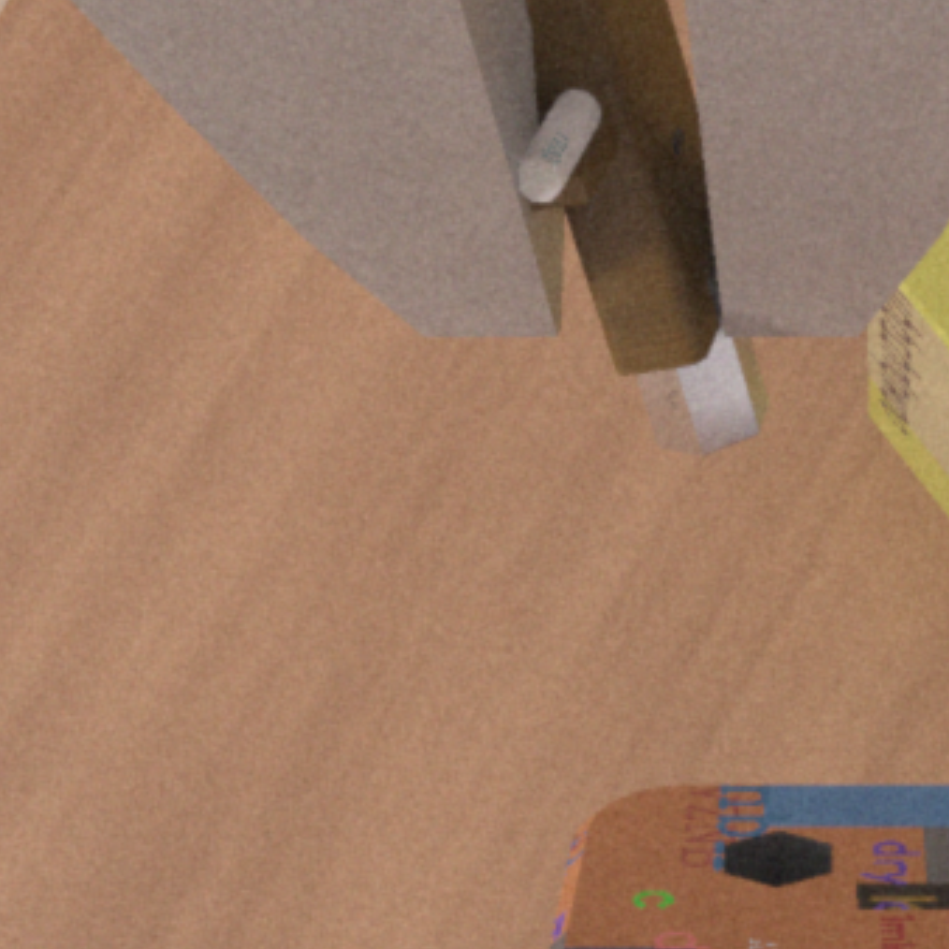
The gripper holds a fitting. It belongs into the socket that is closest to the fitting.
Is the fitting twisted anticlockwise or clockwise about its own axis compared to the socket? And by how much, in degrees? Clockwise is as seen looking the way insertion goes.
Clockwise, 10 degrees
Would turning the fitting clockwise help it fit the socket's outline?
No.
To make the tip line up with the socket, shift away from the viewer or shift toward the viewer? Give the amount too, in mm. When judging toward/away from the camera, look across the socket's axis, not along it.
Away, 1.4 mm
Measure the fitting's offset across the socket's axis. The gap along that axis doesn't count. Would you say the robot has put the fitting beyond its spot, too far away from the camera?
No
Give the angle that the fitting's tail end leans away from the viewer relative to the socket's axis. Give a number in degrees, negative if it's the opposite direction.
-9
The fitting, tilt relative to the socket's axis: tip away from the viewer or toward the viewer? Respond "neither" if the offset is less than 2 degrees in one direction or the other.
Away
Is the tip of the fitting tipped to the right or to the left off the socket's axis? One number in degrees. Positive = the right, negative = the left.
14
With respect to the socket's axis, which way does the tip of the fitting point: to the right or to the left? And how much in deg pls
Right, 14 degrees
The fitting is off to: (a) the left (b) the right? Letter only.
a
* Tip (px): (715, 427)
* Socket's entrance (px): (778, 858)
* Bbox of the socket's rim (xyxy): [722, 831, 832, 886]
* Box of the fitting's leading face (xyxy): [660, 399, 769, 457]
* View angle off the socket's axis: 63 degrees
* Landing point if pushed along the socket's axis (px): (722, 869)
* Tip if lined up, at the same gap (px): (774, 420)
